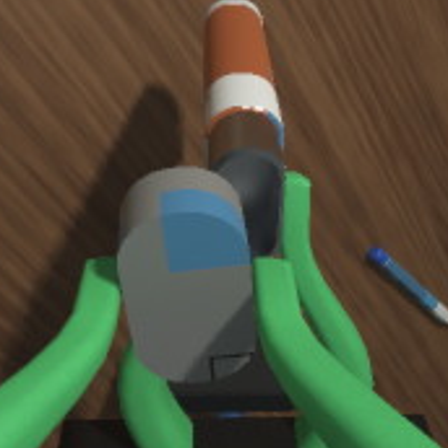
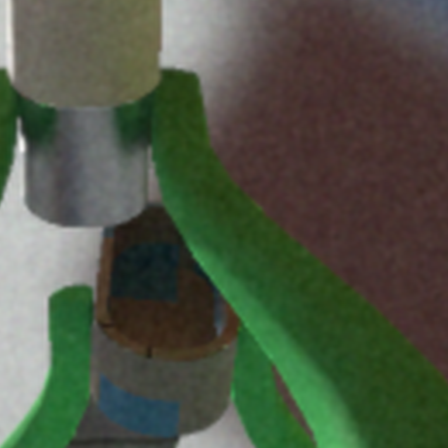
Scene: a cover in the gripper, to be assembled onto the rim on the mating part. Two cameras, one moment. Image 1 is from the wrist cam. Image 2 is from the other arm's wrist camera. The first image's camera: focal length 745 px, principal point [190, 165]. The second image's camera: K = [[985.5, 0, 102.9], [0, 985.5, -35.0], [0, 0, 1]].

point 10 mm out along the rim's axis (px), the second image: [85, 213]
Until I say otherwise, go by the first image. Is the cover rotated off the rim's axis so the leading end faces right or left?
left
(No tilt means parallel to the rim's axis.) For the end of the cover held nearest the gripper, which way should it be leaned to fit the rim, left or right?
left
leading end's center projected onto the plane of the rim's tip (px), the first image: [188, 177]
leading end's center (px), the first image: [186, 253]
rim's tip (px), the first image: [246, 211]
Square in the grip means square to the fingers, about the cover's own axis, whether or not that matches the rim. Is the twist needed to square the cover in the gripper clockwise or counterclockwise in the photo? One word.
clockwise
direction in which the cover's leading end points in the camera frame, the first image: [-0.04, -0.52, 0.85]
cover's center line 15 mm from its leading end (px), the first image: [189, 303]
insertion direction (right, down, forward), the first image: [0.01, -0.52, 0.85]
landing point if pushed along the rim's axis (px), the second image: [171, 122]
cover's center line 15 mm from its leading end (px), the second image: [160, 341]
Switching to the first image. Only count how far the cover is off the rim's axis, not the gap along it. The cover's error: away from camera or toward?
Toward the camera.
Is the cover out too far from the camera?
No
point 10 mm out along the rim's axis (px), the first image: [248, 236]
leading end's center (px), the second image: [167, 271]
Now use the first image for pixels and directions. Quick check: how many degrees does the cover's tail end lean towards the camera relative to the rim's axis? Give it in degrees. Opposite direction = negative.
0
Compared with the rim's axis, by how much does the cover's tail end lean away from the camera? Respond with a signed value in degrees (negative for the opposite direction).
0
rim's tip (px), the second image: [84, 156]
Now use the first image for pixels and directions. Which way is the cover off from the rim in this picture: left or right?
left
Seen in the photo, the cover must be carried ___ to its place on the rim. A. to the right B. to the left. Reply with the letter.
A
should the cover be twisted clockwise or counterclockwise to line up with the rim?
clockwise
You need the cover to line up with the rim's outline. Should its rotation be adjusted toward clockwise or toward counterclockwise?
It should be adjusted toward clockwise.
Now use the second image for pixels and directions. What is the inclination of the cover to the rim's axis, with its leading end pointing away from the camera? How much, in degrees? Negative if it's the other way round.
0
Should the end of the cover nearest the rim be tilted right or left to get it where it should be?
left
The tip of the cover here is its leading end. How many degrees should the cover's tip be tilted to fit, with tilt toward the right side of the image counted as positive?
-3°
